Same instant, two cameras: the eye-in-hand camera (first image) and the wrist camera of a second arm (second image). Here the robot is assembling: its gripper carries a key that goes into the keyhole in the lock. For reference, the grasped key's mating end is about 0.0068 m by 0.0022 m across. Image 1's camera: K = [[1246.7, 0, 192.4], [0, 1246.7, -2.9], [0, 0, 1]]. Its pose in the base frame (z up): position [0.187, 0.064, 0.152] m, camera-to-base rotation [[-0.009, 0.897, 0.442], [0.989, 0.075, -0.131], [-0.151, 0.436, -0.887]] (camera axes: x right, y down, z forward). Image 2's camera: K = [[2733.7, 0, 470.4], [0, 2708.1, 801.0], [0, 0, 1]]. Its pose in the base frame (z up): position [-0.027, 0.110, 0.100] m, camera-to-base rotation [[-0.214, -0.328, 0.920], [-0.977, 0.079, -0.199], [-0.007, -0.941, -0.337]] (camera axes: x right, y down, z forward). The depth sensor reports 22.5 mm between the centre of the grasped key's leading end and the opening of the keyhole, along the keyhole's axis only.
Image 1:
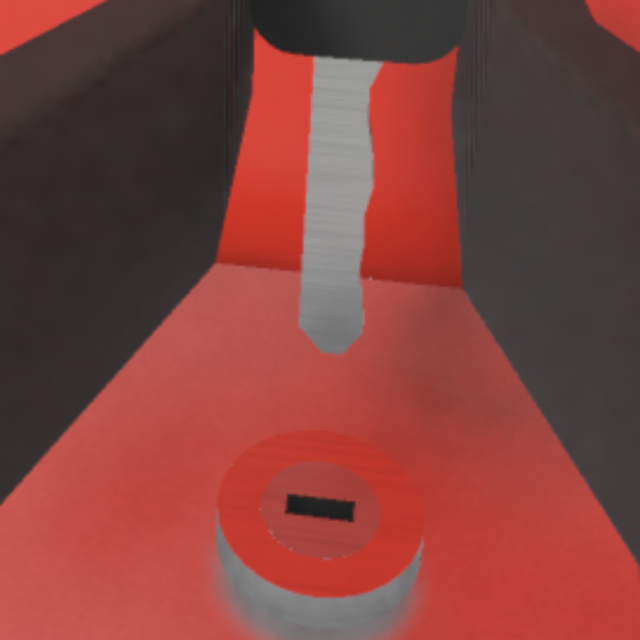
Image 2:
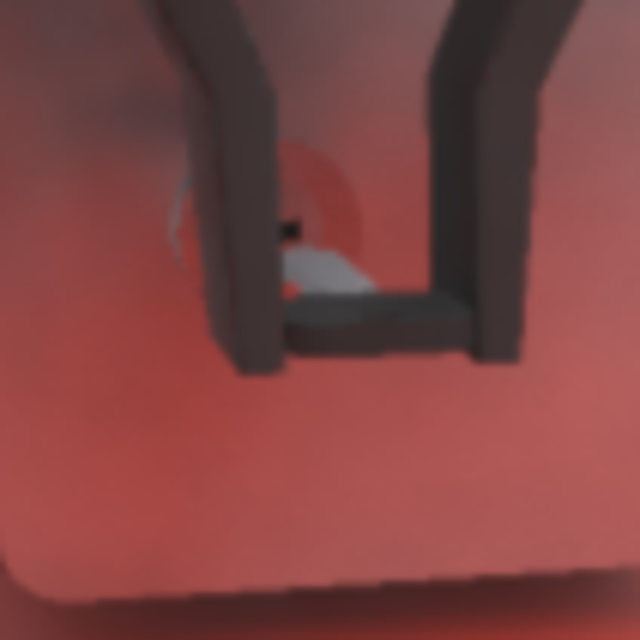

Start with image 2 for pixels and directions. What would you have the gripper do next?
It's lined up and straight, so guide it straight in.
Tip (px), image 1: [332, 345]
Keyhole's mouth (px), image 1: [320, 508]
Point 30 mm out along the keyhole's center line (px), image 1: [337, 285]
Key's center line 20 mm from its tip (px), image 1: [344, 177]
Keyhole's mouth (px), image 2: [270, 232]
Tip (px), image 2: [300, 259]
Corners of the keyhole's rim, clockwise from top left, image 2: [238, 221], [300, 219], [301, 242], [239, 245]
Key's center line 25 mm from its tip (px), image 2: [338, 295]
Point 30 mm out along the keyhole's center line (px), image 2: [311, 269]
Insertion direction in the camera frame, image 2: [-0.21, -0.33, 0.92]
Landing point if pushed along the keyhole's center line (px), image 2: [270, 232]
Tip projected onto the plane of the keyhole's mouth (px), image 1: [320, 508]
